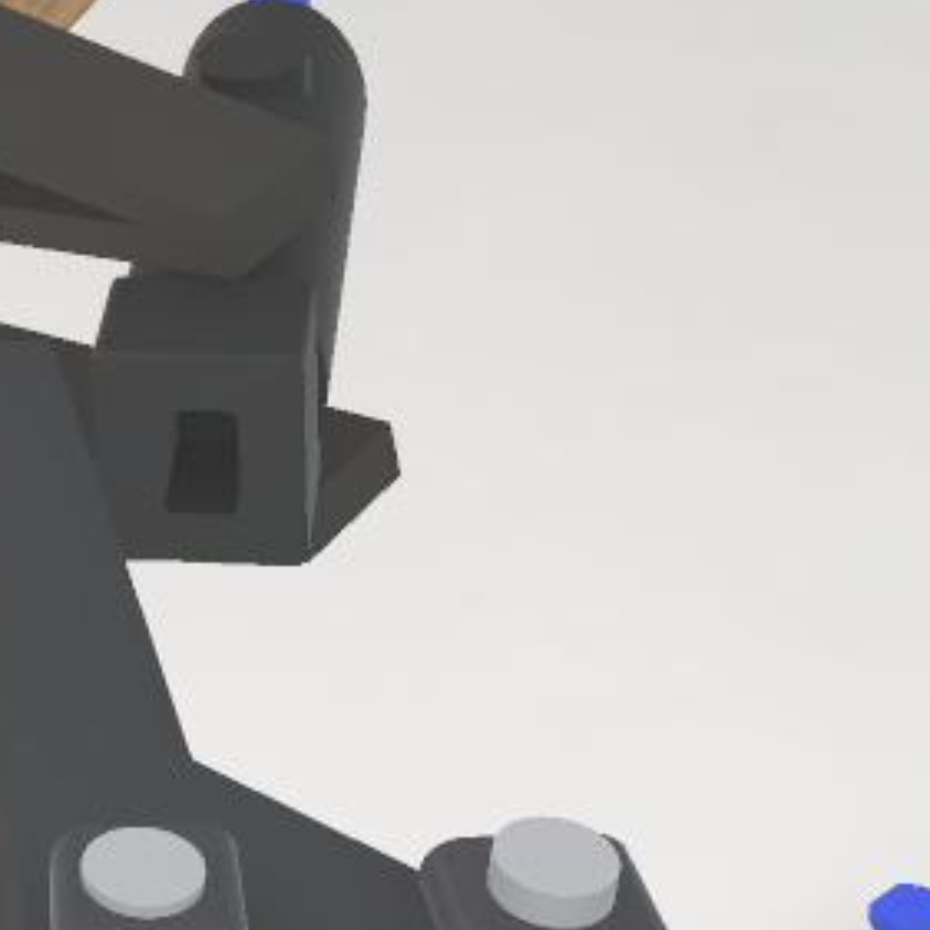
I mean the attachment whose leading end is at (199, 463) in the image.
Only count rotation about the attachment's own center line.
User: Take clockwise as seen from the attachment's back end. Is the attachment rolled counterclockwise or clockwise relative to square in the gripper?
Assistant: counterclockwise

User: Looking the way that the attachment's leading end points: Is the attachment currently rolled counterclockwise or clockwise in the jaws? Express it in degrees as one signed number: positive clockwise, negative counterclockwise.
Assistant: -10.2

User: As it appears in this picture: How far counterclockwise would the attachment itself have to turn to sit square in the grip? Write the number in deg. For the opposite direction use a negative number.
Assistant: 10.2

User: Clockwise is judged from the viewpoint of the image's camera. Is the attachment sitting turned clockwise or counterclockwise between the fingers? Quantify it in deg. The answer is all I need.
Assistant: clockwise, 10.2°
